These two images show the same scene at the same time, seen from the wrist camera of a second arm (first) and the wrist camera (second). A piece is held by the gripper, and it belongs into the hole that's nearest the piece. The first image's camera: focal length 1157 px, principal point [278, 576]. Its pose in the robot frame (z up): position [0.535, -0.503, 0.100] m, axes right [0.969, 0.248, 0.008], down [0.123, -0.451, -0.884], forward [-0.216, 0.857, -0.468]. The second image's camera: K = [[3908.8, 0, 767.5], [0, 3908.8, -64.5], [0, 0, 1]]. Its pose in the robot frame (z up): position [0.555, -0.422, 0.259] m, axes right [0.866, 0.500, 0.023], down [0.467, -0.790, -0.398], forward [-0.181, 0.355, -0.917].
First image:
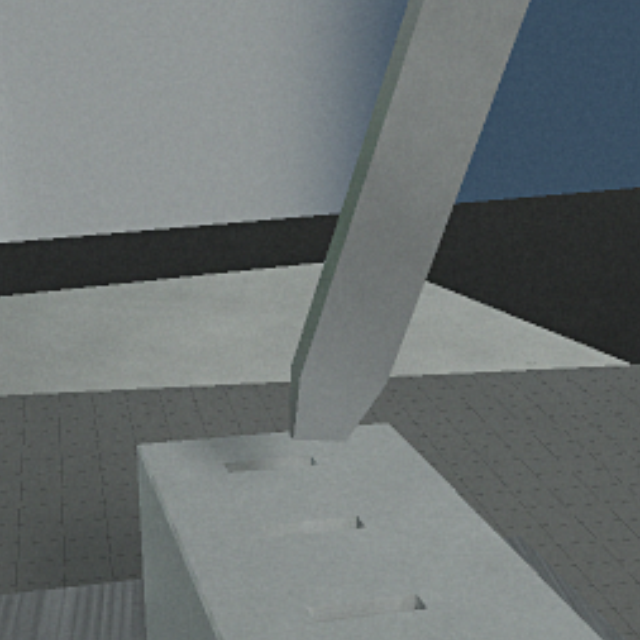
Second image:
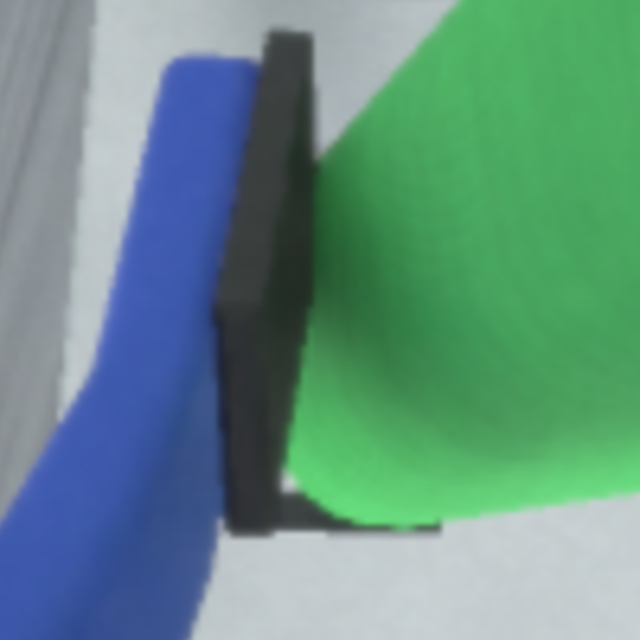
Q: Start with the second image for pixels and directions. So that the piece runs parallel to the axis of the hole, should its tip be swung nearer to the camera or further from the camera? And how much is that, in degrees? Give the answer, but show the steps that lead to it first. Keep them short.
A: Tip at [315, 474]
50 mm back along its center line: [494, 359]
If it were straight, that would be at [216, 152]
The difference has a component of 264.1 px nearer to the camera
At about 22.47 px/mm, that's 264.1 / 22.47 = 11.8 mm
Its top leans asin(11.8 / 50) = 14° that way, so its tip points further from the camera
Final answer: Nearer, 14 deg

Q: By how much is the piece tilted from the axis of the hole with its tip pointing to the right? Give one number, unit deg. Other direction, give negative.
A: -10

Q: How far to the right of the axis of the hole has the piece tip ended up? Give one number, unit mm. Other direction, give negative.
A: -0.6

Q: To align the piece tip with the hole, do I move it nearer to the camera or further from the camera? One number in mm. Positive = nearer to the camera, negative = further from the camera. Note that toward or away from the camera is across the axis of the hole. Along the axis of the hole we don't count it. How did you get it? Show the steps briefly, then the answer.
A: The second image: tip at [315, 474], hole at [336, 504]
The first image: tip at [317, 438], hole at [312, 526]
Let g be the gap along the axis, d the offset away from the second image's camera, and s the offset to the right in the second image
s ≈ -0.6 mm
In the second image it looks 1.9 mm out along the axis: 0.27 g + 0.96 d + 0.01 s = 1.9
In the first image it looks 10.0 mm out along the axis: 0.9 g + 0.34 d + 0.25 s = 10.0
Solving: g = 11.8 mm, d = -1.3 mm
Final answer: -1.3

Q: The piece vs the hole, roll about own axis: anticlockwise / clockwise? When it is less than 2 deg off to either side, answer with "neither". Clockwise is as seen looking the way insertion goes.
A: Anticlockwise

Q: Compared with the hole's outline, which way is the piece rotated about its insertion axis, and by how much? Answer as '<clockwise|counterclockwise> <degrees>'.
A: counterclockwise 12

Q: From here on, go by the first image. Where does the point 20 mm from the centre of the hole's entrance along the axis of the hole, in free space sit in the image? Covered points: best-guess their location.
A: [316, 363]

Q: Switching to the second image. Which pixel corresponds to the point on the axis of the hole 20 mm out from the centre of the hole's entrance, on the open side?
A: [306, 402]

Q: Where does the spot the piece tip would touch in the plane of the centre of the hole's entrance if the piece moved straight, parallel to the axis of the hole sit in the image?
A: [332, 530]

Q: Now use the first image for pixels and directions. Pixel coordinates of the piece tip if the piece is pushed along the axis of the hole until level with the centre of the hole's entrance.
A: [315, 532]

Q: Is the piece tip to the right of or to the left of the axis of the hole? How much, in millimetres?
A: Right, 0.3 mm
